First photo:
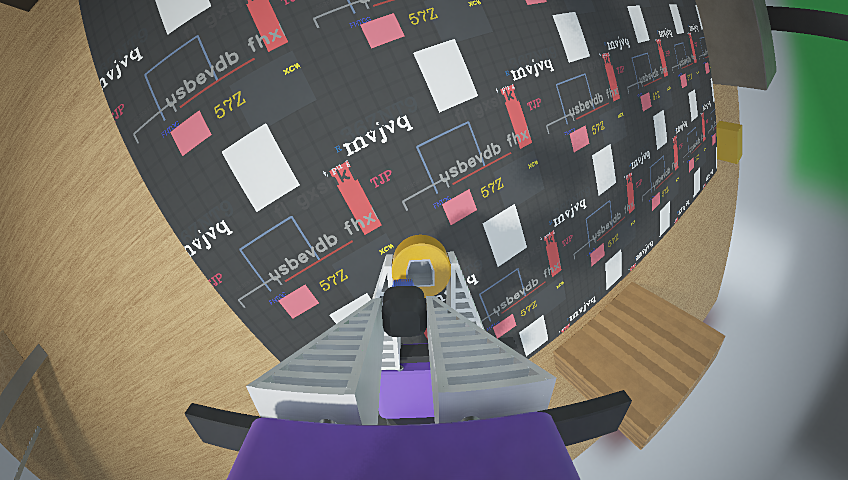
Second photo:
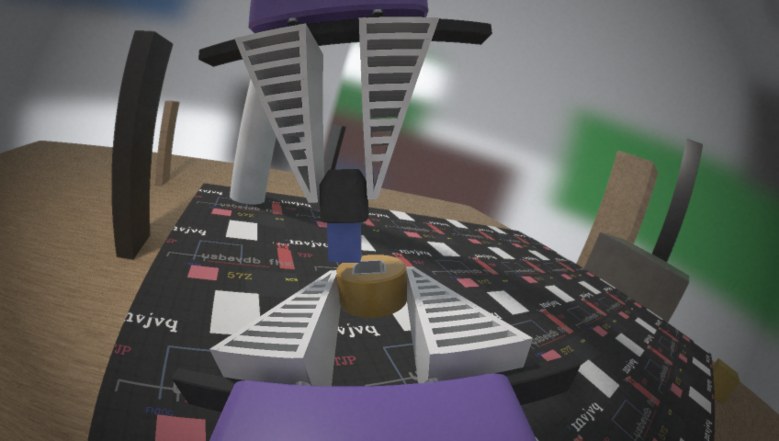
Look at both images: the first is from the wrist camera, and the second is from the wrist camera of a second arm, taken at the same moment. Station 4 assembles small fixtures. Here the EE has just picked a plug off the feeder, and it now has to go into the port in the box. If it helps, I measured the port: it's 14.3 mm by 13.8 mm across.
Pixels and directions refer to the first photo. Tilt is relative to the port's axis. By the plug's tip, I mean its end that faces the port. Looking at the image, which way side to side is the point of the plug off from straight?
Left
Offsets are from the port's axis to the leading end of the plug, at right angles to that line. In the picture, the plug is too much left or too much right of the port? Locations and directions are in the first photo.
Too much left
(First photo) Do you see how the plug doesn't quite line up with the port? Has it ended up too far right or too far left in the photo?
It's ended up too far left.
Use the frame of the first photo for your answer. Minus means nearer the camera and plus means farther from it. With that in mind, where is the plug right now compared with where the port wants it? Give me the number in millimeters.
+7.1 mm
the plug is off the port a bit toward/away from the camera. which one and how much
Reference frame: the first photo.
away, 7.1 mm
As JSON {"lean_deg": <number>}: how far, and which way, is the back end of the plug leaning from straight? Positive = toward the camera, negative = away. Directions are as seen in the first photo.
{"lean_deg": 5}
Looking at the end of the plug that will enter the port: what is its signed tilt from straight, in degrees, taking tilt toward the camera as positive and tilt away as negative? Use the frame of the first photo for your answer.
-5°
